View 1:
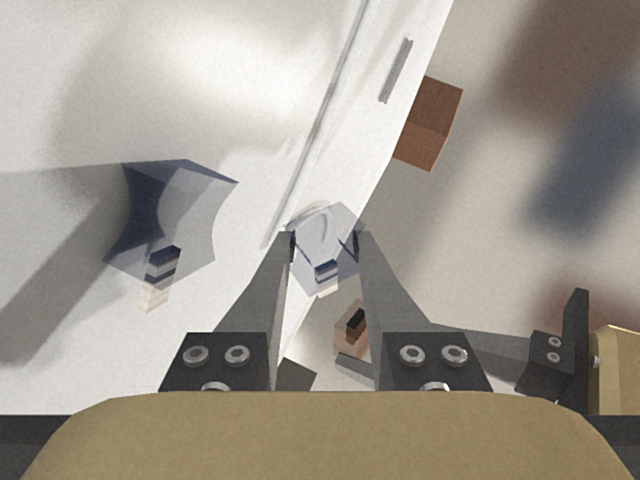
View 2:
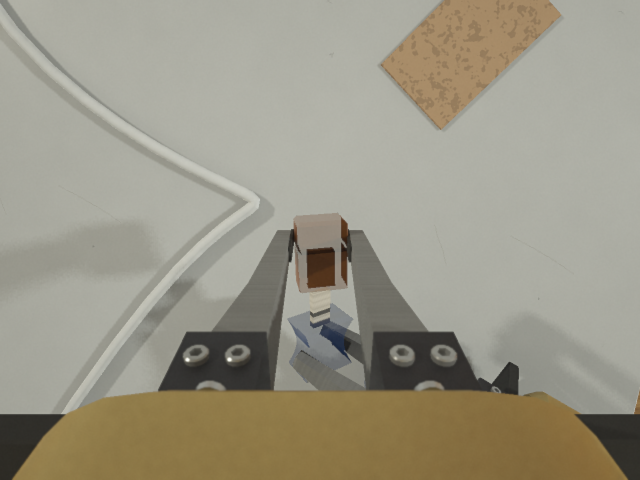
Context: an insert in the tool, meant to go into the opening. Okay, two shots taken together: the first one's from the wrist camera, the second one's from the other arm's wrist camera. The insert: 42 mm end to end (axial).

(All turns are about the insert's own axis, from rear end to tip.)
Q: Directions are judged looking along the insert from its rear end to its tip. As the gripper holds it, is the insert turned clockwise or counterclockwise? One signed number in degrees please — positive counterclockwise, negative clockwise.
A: 31

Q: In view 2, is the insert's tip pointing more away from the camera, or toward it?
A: toward

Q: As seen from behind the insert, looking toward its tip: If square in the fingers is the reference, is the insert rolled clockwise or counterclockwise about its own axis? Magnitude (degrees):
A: counterclockwise, 31°

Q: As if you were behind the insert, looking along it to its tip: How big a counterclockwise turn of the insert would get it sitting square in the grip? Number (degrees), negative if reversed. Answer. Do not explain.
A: -31
